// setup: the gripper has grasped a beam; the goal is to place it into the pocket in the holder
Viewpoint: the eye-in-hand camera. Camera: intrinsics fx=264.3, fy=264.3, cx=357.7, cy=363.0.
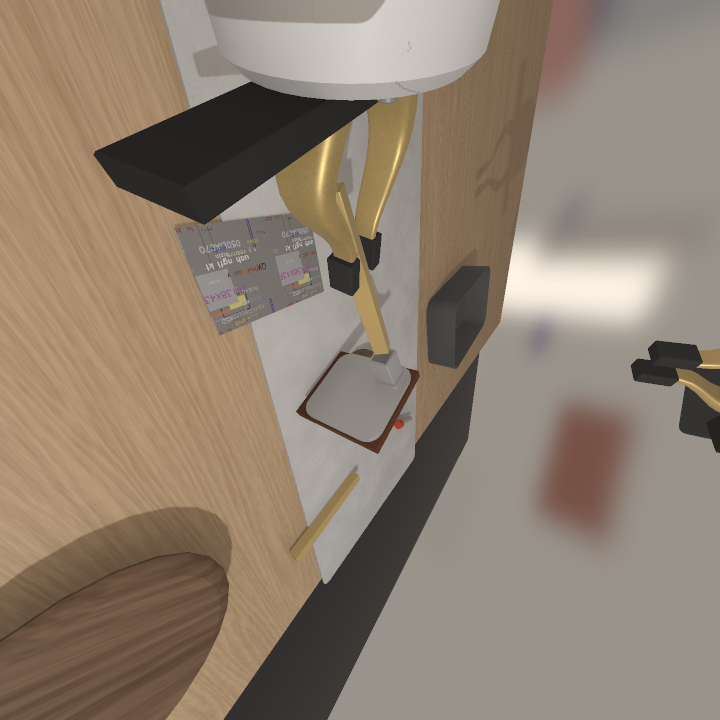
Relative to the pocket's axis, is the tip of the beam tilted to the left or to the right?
Left
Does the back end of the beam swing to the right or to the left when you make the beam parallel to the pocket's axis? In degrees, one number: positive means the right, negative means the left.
-2
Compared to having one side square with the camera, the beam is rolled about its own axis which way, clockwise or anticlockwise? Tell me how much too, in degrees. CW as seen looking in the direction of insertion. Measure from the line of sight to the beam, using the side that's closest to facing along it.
Clockwise, 18°
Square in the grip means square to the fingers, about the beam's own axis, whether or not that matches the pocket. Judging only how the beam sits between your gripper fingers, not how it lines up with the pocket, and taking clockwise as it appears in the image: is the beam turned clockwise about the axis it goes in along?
No
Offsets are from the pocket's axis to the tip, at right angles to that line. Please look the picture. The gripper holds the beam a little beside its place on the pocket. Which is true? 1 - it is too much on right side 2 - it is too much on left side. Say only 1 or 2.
1
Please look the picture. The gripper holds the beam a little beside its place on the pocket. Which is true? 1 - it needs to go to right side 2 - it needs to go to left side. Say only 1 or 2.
2
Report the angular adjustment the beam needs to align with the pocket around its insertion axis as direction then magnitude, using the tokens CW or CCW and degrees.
CW 24
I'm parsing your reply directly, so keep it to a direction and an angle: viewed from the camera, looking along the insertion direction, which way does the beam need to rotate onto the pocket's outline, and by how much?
clockwise 24°
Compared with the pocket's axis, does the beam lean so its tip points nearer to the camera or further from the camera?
Further
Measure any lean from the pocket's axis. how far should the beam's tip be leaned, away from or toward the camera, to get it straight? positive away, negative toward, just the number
-3°
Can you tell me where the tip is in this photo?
[381, 348]
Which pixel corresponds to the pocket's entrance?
[382, 355]
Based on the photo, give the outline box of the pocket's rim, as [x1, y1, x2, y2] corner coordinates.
[371, 348, 393, 364]
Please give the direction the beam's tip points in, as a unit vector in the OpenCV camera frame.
[0.28, 0.60, 0.75]
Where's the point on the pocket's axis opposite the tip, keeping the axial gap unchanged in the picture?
[380, 351]
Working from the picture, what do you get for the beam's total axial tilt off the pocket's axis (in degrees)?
4°
